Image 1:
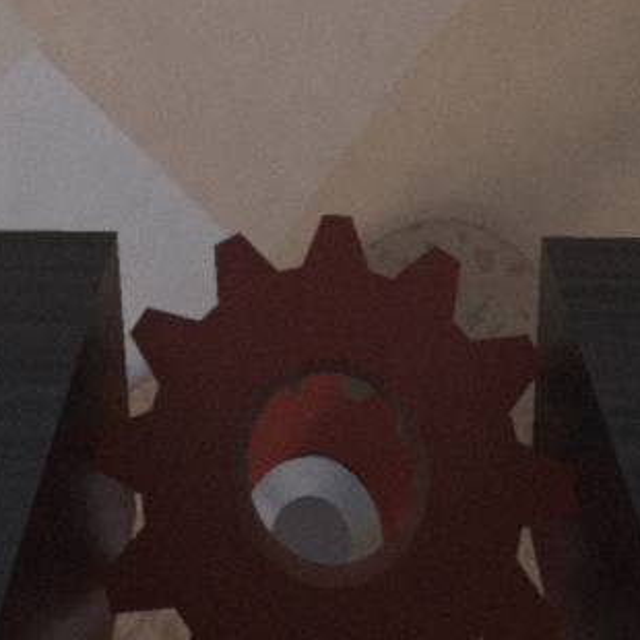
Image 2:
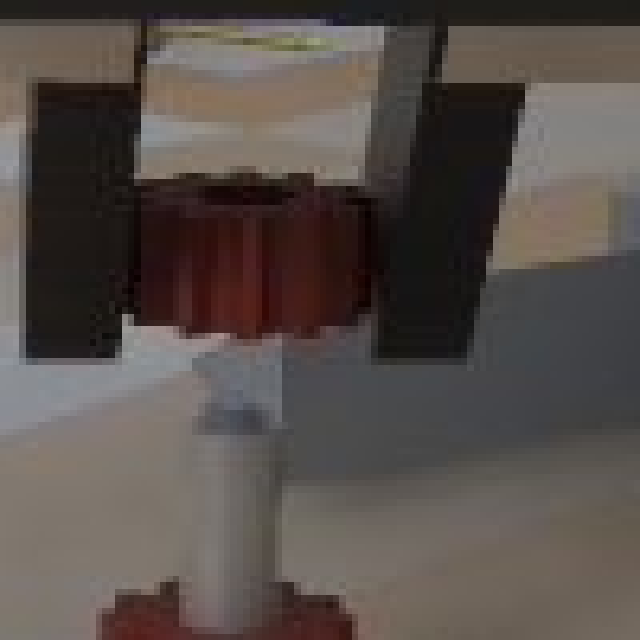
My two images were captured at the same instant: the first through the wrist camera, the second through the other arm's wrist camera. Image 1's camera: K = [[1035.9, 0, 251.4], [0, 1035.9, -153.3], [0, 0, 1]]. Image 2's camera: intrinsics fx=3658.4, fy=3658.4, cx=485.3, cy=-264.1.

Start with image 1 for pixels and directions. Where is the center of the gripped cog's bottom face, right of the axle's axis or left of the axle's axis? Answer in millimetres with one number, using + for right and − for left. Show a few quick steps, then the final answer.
Leading end at [329, 464], axle at [310, 543]
Gap along the axis ≈ 7.2 mm
Pushed straight on, it lands at [329, 463]
Its miss has a component of 21.3 px right
Scale that way ≈ 16.3 px/mm
Offset = 21.3 / 16.3 = 1.3 mm
Final answer: 1.3

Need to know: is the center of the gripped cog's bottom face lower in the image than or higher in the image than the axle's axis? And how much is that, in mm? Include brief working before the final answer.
Leading end at [329, 464], axle at [310, 543]
Gap along the axis ≈ 7.2 mm
Pushed straight on, it lands at [329, 463]
Its miss has a component of 80.2 px up in the image
Scale that way ≈ 19.25 px/mm
Offset = 80.2 / 19.25 = 4.2 mm
Final answer: higher, 4.2 mm
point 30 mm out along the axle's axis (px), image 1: [297, 610]
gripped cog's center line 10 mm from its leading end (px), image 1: [329, 467]
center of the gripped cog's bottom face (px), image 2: [244, 310]
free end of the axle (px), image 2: [232, 401]
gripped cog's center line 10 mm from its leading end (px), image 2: [247, 202]
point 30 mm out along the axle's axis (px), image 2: [241, 69]
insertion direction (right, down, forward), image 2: [-0.03, 1.00, 0.08]
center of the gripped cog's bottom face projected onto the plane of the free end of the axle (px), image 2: [242, 389]

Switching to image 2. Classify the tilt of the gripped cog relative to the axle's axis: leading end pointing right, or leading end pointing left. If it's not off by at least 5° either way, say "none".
none
